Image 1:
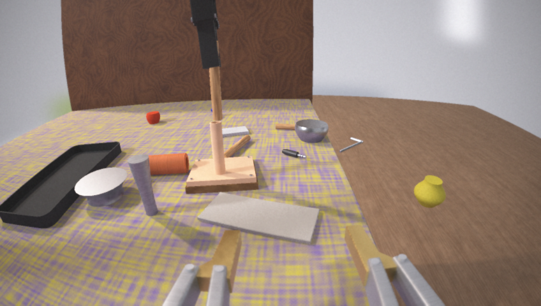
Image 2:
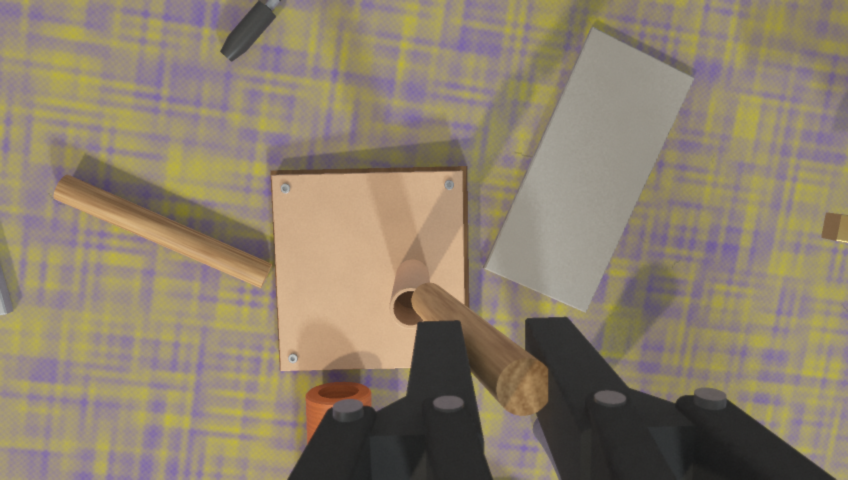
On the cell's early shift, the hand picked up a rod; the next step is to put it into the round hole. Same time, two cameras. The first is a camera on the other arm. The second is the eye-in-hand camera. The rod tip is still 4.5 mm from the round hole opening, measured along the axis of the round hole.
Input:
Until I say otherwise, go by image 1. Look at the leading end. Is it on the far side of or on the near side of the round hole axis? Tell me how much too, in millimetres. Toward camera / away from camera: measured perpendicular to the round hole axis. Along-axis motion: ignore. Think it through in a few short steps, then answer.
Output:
Image 1: leading end at (217, 119), round hole at (215, 122)
Image 2: leading end at (428, 299), round hole at (410, 308)
Let g be the gap along the axis, d the offset away from image 1's camera, and s the offset to the right in image 1
s ≈ 2.9 mm
In image 1 it looks 3.3 mm out along the axis: 0.98 g + 0.18 d = 3.3
In image 2 it looks 5.4 mm across the axis (right is positive): -0.99 d - 0.17 s = 5.4
Solving: g = 4.5 mm, d = -6.0 mm
=> 6.0 mm to the near side
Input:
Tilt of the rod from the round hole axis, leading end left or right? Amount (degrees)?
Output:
1° right
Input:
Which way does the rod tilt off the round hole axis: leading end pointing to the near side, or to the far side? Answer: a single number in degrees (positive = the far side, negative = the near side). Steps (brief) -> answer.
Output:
If it were straight, the rod would be seen about 80° from end-on
It's seen about 69° from end-on
Its tail end leans 80 - 69 = 11° to the near side, so its leading end points to the far side
=> 11
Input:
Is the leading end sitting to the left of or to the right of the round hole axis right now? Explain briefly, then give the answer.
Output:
Leading end at (217, 119), round hole at (215, 122)
Gap along the axis ≈ 4.5 mm
Pushed straight in, it lands at (218, 123)
Its miss has a component of 2.6 px right
Scale that way ≈ 0.88 px/mm
Offset = 2.6 / 0.88 = 3.0 mm
=> Right
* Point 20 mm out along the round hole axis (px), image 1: (214, 104)
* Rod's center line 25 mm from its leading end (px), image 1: (216, 97)
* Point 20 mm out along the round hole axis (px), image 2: (410, 323)
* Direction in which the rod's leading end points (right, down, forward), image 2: [-0.20, -0.10, 0.98]
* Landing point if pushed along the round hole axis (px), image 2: (428, 297)
